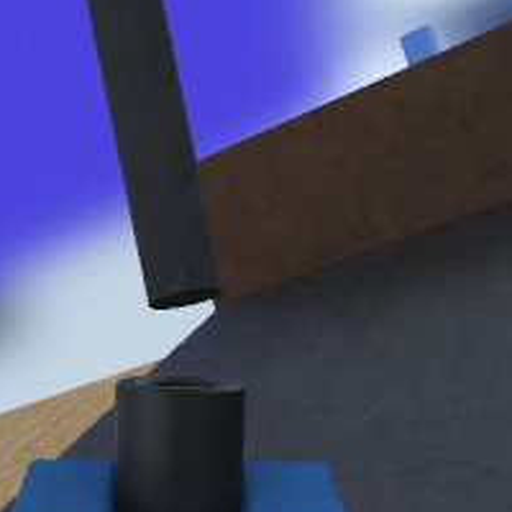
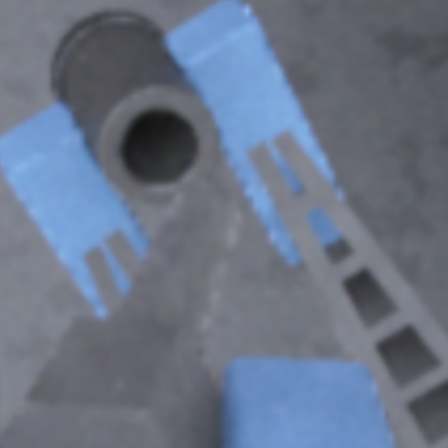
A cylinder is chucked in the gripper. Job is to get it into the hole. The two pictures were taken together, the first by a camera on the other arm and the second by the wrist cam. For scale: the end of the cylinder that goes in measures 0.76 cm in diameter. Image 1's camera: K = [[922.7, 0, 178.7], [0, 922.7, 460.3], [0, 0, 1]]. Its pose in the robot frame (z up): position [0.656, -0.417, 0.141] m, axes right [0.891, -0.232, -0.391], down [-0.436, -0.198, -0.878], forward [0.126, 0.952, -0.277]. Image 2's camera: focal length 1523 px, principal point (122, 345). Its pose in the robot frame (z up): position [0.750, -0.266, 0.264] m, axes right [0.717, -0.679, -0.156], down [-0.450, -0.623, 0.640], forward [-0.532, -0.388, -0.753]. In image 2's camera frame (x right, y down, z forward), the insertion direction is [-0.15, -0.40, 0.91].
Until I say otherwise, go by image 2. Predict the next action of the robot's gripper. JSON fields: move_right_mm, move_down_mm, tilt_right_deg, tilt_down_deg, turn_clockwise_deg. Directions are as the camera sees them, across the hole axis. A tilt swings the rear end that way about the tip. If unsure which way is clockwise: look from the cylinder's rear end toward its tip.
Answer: {"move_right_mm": -3.3, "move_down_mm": -4.9, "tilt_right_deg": 17, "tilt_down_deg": 5, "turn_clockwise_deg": 0}
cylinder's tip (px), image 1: (186, 299)
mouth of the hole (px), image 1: (180, 381)
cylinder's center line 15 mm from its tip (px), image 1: (155, 152)
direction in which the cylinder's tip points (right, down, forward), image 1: [0.20, 0.98, -0.03]
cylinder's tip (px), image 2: (205, 215)
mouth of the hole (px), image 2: (160, 149)
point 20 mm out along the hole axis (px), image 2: (196, 206)
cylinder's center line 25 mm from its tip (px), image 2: (179, 279)
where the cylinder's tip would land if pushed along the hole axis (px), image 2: (189, 190)
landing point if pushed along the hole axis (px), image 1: (184, 388)
